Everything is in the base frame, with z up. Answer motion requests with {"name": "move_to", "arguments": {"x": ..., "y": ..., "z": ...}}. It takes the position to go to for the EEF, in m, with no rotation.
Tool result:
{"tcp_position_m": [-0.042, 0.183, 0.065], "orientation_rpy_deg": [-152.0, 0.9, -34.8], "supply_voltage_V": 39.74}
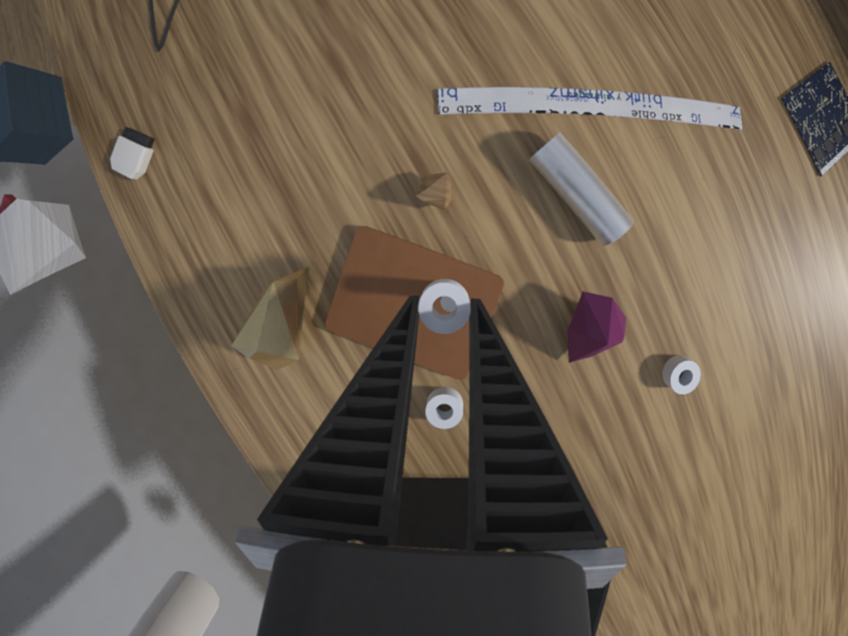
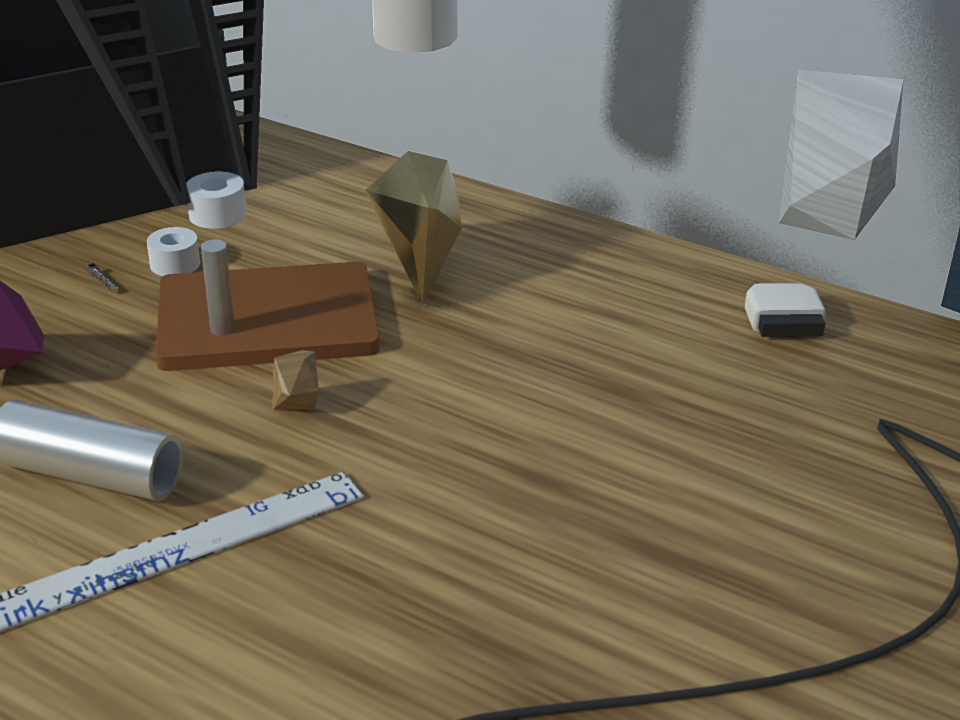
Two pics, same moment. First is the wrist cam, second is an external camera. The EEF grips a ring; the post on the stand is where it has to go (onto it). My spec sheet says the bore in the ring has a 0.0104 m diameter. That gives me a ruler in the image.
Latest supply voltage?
39.74 V
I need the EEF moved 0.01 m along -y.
{"name": "move_to", "arguments": {"x": -0.042, "y": 0.173, "z": 0.065}}
